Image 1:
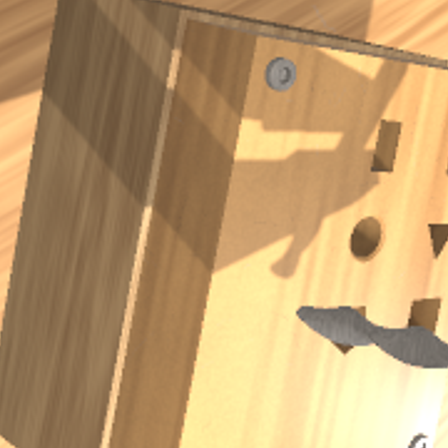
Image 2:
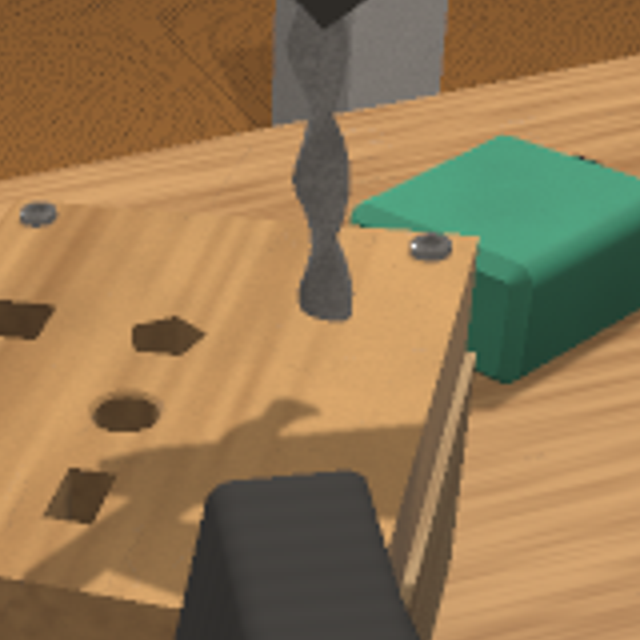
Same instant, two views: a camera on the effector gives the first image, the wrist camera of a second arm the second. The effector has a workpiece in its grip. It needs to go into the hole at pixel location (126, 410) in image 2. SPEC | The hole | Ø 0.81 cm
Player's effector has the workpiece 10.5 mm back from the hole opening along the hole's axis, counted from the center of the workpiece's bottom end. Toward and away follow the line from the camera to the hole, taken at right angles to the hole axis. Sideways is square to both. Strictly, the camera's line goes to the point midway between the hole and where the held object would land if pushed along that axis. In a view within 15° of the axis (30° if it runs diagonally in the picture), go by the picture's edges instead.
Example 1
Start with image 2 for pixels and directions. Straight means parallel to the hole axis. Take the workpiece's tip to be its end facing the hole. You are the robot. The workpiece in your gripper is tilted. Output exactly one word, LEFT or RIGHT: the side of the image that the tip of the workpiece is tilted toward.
RIGHT
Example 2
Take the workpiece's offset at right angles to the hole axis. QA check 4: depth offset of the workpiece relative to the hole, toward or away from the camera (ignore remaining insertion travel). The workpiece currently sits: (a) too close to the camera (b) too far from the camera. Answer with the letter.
b
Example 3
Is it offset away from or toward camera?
Away
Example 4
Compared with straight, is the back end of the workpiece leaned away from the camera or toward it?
Toward the camera
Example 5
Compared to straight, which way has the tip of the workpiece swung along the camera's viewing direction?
Away from the camera
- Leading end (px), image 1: x=309, y=314
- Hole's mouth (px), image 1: x=368, y=238
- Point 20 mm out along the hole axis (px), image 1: x=446, y=268
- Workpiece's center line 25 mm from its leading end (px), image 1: x=425, y=348
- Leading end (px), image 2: x=325, y=313
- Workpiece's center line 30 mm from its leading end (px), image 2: x=318, y=76
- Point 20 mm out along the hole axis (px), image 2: x=121, y=264
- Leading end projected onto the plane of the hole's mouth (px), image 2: x=321, y=389
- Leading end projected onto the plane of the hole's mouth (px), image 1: x=268, y=295
